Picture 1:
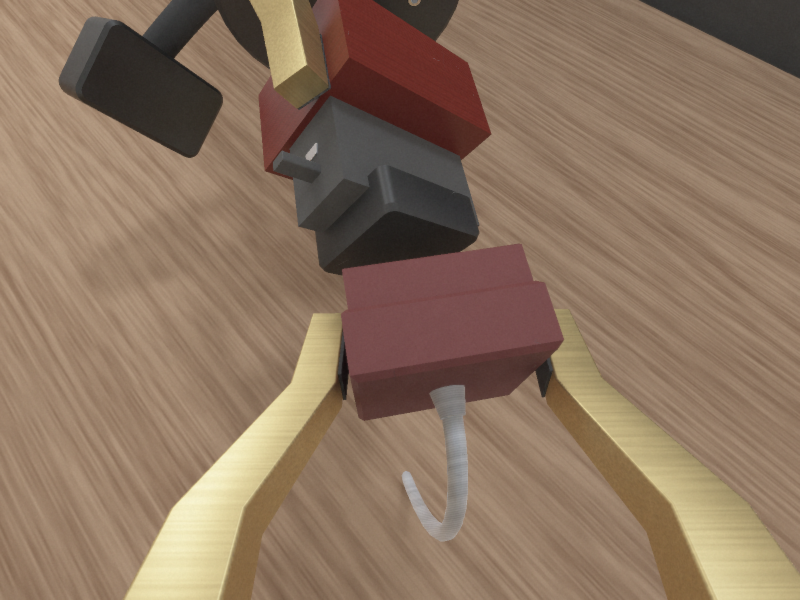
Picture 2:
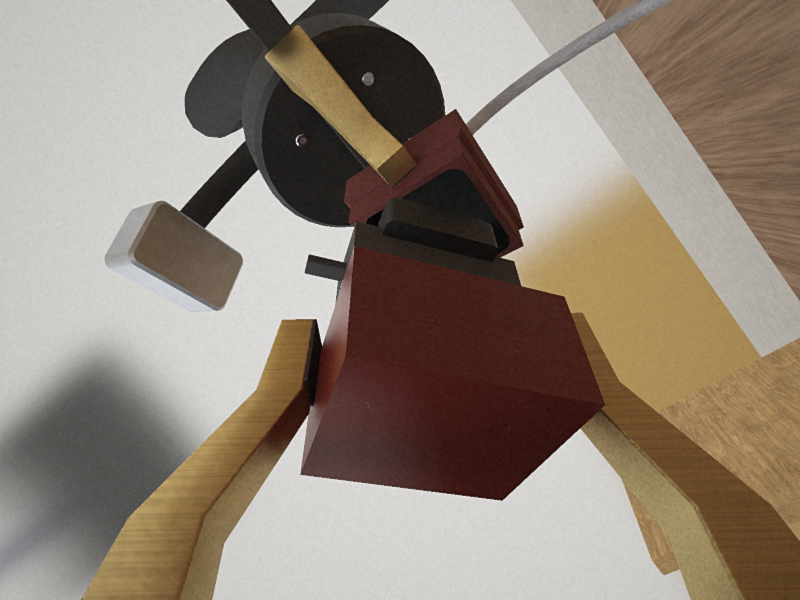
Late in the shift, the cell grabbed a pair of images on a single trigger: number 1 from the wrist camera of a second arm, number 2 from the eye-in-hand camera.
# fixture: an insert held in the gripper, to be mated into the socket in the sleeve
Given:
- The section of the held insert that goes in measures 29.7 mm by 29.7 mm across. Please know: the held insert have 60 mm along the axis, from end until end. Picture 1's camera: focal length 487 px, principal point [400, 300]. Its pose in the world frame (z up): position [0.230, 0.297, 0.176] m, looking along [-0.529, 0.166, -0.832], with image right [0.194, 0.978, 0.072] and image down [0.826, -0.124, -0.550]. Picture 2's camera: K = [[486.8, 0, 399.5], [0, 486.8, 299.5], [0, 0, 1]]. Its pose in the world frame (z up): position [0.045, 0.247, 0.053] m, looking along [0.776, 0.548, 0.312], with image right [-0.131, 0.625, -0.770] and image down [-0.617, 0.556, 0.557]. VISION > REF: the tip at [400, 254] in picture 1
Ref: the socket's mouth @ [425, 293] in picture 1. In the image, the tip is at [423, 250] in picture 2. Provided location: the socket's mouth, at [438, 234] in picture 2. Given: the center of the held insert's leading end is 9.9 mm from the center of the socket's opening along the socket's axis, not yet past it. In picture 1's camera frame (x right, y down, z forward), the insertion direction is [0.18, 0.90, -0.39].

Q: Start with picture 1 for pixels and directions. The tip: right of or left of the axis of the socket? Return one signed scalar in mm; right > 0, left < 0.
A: -4
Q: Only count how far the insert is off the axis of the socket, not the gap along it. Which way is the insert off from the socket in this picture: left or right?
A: left
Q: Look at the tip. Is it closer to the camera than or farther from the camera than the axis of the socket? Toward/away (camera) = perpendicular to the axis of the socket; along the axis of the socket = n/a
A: Closer
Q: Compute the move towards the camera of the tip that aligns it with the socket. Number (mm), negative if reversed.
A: -4
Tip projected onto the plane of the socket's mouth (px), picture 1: [407, 291]
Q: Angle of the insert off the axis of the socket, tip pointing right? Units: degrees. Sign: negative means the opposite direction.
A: 0
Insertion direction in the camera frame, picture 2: [-0.01, -0.70, 0.72]
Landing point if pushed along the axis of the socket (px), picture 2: [422, 229]
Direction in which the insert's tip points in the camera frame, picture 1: [0.18, 0.90, -0.40]
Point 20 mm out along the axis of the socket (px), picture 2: [443, 279]
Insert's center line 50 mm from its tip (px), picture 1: [369, 103]
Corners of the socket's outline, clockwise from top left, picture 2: [358, 223], [459, 162], [514, 245], [422, 292]
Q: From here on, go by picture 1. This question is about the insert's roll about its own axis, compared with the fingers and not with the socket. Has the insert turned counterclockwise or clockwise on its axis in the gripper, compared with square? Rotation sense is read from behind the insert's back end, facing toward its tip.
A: Clockwise
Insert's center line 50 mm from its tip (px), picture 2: [436, 401]
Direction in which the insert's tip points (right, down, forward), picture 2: [-0.02, -0.70, 0.72]
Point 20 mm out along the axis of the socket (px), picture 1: [409, 224]
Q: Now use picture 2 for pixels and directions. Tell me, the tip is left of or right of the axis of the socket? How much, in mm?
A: Left, 5 mm
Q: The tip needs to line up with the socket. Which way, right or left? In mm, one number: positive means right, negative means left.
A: 5
